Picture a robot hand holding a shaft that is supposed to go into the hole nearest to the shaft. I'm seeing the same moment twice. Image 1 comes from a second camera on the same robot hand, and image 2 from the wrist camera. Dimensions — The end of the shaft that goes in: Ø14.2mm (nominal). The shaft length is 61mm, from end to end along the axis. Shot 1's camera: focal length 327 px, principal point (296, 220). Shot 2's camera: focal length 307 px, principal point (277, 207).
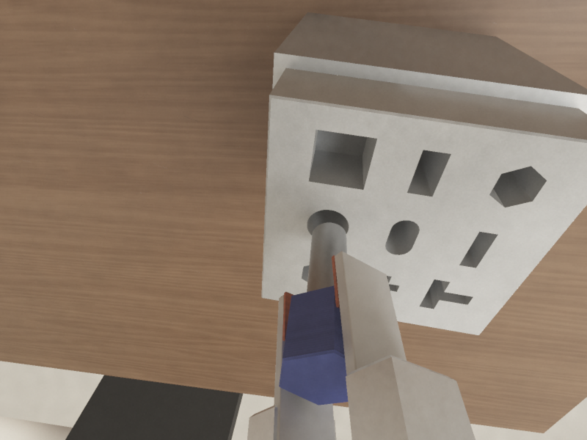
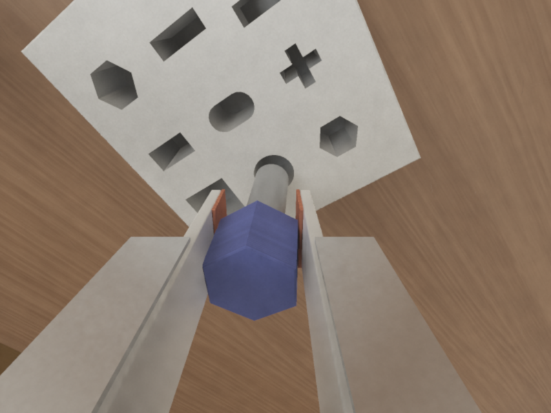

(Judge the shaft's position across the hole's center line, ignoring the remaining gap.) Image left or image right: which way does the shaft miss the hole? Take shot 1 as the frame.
Image right

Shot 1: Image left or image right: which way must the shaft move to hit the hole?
Image left

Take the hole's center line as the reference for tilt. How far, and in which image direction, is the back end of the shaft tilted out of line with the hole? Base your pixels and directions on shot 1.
2.3° to the right

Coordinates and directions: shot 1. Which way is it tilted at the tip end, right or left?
left

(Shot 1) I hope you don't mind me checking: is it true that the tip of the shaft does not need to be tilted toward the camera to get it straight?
No

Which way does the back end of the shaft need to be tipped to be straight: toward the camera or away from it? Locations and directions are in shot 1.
The back end needs to be tipped away from the camera.
